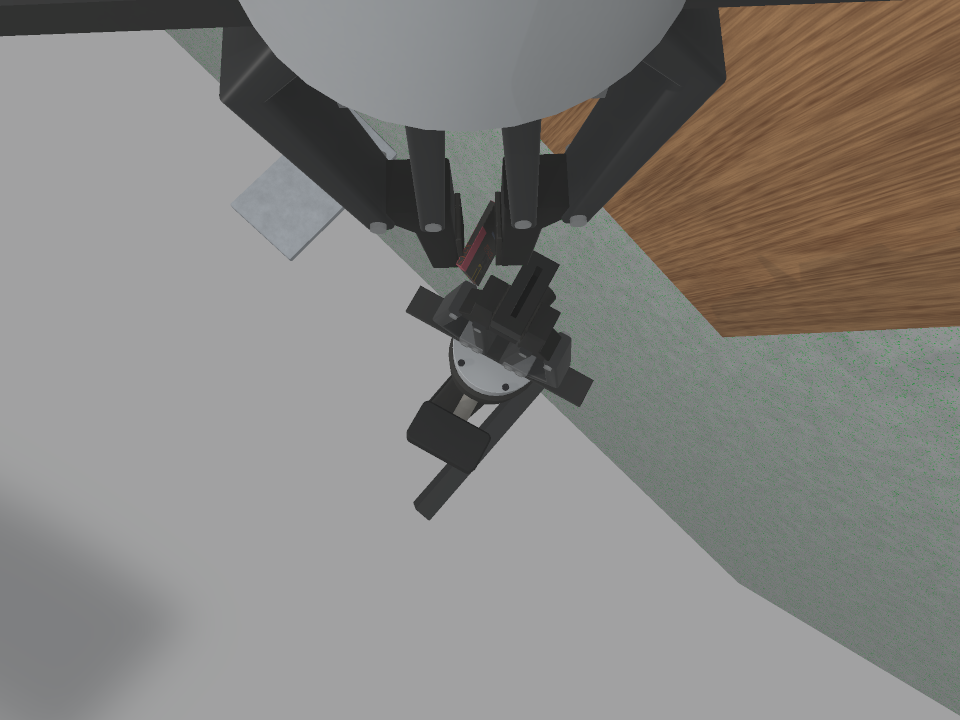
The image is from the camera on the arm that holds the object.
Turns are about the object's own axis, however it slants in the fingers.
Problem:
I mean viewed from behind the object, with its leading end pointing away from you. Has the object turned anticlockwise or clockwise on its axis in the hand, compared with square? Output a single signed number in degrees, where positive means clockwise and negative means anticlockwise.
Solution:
30.8
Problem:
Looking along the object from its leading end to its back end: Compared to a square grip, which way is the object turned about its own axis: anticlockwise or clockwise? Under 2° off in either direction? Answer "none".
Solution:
Anticlockwise
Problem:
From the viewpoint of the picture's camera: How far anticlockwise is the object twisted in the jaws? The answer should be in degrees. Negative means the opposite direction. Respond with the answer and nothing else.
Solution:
-30.8
